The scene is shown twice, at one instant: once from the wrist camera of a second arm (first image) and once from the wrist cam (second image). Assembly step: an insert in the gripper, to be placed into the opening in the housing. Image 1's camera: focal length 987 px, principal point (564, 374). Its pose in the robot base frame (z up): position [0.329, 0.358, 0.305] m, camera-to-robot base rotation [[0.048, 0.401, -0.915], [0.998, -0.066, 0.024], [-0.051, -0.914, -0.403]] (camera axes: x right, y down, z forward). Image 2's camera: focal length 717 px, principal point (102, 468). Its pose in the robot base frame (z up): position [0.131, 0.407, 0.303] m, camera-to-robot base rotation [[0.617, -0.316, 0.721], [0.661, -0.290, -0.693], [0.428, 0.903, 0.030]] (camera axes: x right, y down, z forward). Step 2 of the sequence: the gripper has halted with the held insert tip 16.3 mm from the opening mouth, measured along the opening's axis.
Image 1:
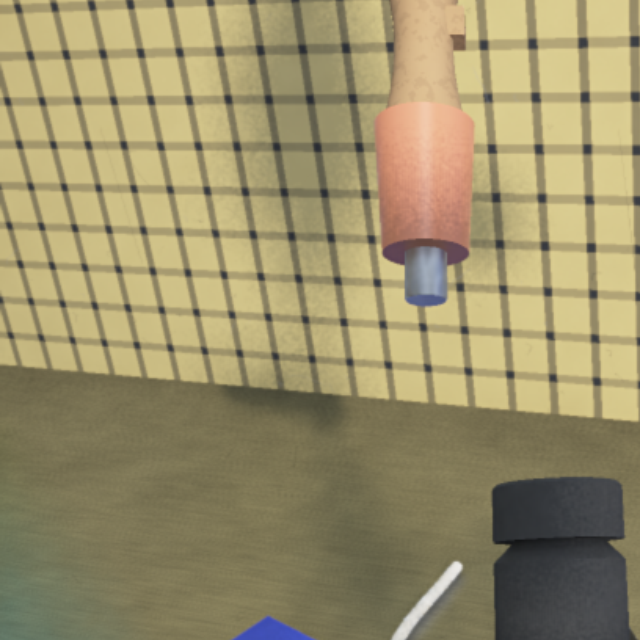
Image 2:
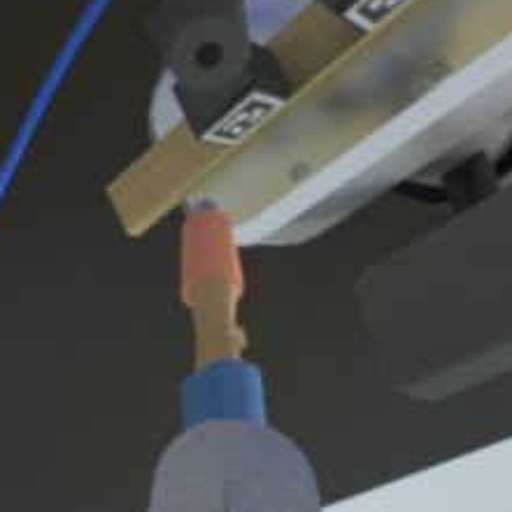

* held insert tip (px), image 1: (426, 300)
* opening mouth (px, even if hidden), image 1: (556, 484)
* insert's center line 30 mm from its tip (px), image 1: (423, 9)
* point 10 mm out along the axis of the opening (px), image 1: (553, 386)
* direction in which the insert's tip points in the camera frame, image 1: [0.04, 0.98, -0.21]
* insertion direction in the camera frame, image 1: [0.04, 0.98, -0.21]
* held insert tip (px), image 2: (205, 207)
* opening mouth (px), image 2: (209, 55)
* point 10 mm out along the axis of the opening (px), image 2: (213, 99)
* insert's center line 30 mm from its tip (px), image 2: (217, 357)
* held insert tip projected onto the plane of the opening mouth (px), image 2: (199, 138)
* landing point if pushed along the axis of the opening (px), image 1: (427, 476)
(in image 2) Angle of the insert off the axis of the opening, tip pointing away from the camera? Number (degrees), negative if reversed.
0
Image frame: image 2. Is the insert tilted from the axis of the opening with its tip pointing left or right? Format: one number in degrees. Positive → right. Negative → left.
0
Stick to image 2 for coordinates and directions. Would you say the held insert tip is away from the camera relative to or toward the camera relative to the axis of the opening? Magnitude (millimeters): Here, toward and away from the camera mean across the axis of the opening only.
away, 15.4 mm
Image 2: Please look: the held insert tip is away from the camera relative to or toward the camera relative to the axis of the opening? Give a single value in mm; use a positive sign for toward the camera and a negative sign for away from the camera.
-15.4
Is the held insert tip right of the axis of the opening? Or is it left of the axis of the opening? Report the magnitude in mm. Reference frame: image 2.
left, 2.8 mm
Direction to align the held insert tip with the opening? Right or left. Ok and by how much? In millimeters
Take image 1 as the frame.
right, 12.1 mm
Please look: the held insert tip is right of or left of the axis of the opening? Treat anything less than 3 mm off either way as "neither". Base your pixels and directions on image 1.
left
